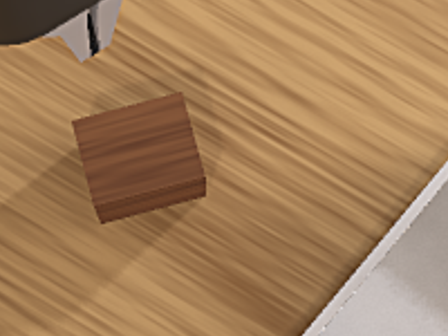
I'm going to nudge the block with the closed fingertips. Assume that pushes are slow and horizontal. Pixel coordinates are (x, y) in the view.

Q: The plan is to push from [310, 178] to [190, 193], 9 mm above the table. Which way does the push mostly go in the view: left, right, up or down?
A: left

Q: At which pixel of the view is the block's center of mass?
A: [140, 159]

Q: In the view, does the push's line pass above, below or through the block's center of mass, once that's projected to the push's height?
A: Below it

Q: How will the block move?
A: It slides, and turns clockwise by about 15° (seen from above).
